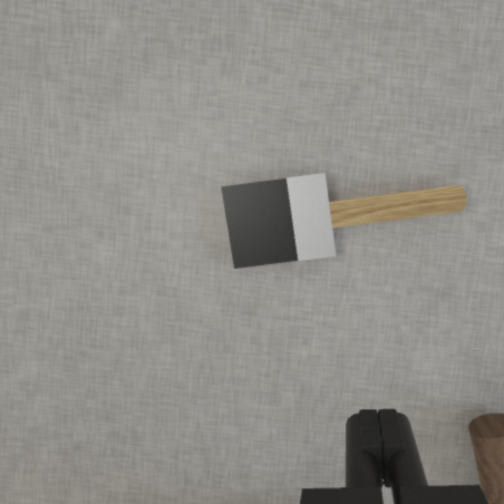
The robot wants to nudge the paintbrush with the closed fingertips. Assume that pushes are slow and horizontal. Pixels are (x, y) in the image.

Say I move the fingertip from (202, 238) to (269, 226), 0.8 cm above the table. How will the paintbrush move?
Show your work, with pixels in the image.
In the image, it goes mostly right.
The center of mass is at (320, 216).
The push's line passes through the center of mass.
Pushing right, through the center of mass, slides it with almost no turn.
Answer: It slides along with almost no turn.
